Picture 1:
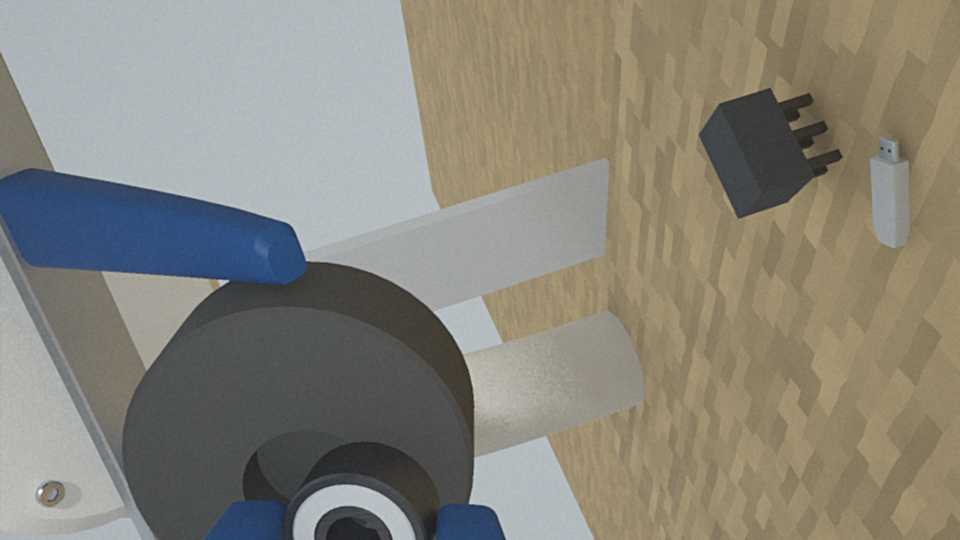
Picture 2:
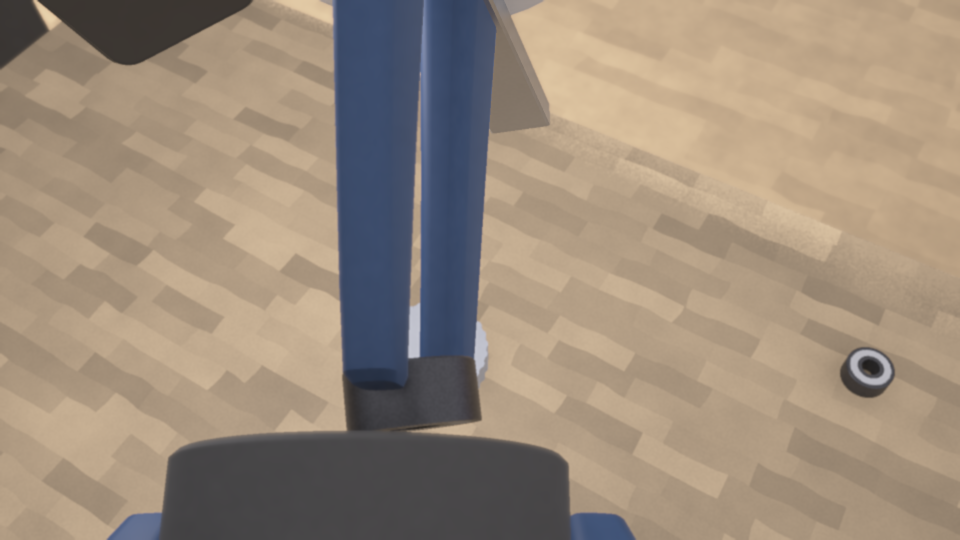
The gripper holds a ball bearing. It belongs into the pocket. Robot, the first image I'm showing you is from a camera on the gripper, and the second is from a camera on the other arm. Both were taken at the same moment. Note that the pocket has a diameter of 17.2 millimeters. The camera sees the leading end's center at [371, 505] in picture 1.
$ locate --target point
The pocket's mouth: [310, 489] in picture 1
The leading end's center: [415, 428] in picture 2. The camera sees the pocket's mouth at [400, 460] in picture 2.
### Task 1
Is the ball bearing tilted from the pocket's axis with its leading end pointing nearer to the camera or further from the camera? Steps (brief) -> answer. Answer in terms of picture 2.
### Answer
Leading end at [415, 428]
10 mm back along its center line: [407, 349]
If it were straight, that would be at [416, 350]
The difference has a component of 2.1 px nearer to the camera
At about 1.88 px/mm, that's 2.1 / 1.88 = 1.1 mm
Its tail end leans asin(1.1 / 10) = 6° that way, so its leading end points further from the camera
=> further
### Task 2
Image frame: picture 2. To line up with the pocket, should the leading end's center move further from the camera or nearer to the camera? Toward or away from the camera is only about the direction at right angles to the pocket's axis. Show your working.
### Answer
Picture 2: leading end at [415, 428], pocket at [400, 460]
Picture 1: leading end at [371, 505], pocket at [310, 489]
Let g be the gap along the axis, d the offset away from picture 2's camera, and s the offset to the right in picture 2
s ≈ 1.6 mm
In picture 2 it looks 4.0 mm out along the axis: 0.99 g - 0.12 d = 4.0
In picture 1 it looks 7.6 mm across the axis (right is positive): 0.79 d + 0.61 s = 7.6
Solving: g = 5.1 mm, d = 8.4 mm
=> nearer
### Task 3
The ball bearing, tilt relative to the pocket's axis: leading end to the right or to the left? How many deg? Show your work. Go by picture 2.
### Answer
Leading end at [415, 428]
10 mm back along its center line: [407, 349]
If it were straight, that would be at [416, 350]
The difference has a component of 9.9 px to the left
At about 7.82 px/mm, that's 9.9 / 7.82 = 1.3 mm
Its tail end leans asin(1.3 / 10) = 7° that way, so its leading end points to the right
=> right, 7°
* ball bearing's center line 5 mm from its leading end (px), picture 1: [360, 528]
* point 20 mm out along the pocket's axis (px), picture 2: [405, 294]
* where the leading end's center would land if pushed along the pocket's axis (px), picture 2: [414, 469]
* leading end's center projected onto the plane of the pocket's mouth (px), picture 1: [376, 480]
